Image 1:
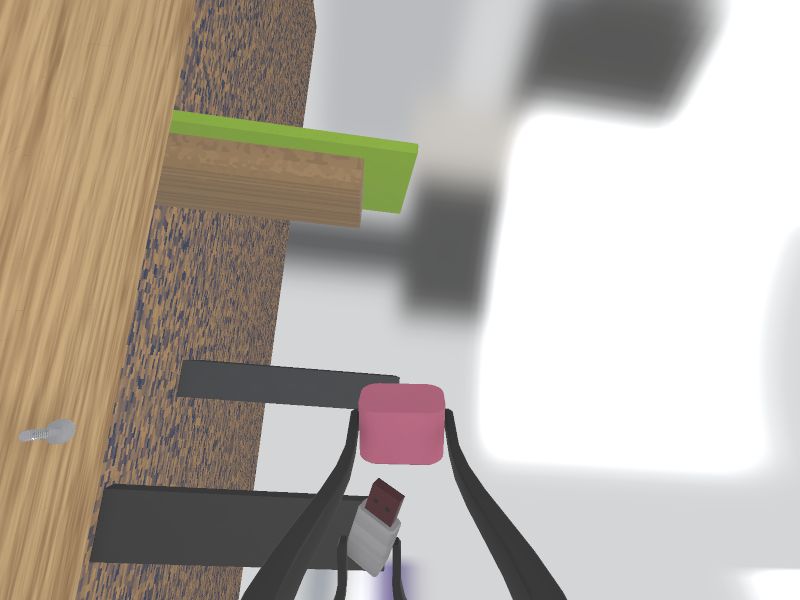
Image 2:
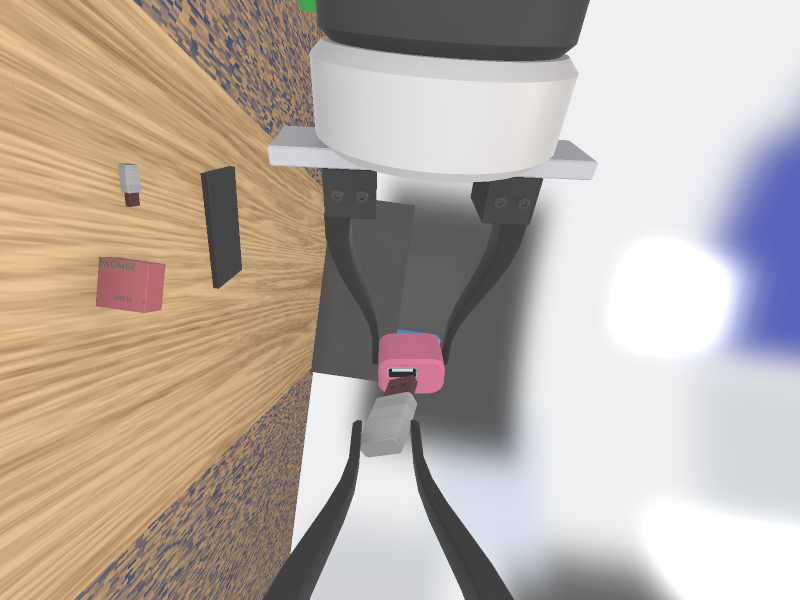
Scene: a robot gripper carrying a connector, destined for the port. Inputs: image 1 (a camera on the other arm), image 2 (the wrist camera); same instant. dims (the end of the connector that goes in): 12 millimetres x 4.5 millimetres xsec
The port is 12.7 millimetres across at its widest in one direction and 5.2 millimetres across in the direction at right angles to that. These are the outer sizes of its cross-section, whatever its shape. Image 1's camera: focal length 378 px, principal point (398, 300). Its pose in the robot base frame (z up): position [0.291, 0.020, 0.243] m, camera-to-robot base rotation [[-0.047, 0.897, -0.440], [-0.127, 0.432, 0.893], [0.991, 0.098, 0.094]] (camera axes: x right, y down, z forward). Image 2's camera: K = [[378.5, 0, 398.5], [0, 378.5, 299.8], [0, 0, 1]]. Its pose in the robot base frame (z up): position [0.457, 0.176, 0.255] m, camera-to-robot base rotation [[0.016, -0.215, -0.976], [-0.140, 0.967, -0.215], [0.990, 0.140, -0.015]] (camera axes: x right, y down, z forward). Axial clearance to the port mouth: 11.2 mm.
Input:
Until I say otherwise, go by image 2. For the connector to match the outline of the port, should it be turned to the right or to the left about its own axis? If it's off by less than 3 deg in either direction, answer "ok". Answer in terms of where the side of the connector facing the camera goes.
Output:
right

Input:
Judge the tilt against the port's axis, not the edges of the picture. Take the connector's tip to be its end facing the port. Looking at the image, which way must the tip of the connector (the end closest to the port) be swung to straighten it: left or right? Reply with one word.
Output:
left

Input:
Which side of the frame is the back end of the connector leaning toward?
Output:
Left

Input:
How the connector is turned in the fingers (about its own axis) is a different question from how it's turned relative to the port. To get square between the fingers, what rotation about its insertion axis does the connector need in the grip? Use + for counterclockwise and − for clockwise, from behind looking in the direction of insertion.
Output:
-28°

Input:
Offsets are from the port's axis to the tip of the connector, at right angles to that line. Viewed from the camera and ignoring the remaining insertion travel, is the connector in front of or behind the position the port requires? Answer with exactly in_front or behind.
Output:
in_front

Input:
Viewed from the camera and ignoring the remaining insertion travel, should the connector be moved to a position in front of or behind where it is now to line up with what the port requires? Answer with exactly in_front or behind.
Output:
behind
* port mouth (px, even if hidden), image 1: (389, 454)
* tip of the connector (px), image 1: (388, 489)
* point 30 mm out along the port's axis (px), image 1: (389, 520)
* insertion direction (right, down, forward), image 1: [0.00, -0.96, -0.26]
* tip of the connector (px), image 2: (403, 381)
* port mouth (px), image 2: (402, 372)
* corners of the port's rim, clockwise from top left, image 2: (388, 368), (416, 368), (415, 377), (388, 377)
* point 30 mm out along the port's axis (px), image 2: (405, 423)
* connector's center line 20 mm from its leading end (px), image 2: (391, 416)
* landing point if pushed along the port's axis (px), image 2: (402, 364)
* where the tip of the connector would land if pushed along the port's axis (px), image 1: (388, 463)

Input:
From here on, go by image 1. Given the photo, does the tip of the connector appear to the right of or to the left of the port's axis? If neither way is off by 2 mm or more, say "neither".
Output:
neither
